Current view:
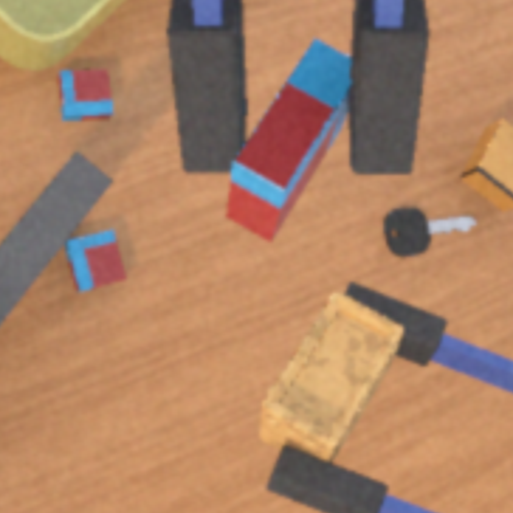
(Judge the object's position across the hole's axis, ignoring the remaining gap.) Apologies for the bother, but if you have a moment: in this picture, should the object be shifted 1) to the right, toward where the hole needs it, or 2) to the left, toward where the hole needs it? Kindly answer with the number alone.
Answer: 1
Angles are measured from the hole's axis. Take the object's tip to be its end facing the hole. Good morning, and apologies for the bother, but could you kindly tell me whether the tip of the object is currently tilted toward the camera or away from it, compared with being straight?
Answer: Away
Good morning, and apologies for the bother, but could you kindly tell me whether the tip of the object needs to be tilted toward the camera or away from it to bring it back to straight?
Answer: Toward
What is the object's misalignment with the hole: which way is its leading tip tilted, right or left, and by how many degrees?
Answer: Left, 4 degrees
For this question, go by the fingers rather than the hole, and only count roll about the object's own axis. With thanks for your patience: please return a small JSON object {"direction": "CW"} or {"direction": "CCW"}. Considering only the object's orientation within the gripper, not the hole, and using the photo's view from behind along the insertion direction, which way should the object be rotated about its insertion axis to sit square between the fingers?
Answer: {"direction": "CCW"}
